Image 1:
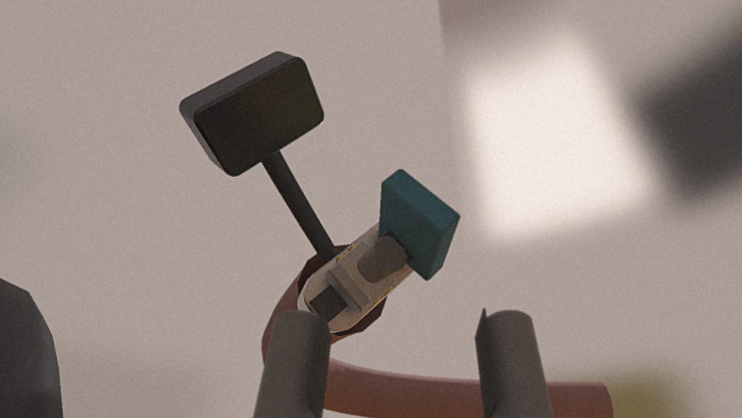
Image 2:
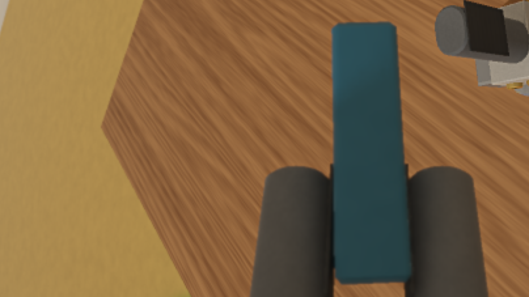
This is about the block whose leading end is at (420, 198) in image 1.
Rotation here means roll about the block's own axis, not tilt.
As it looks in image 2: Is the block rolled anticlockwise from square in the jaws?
no
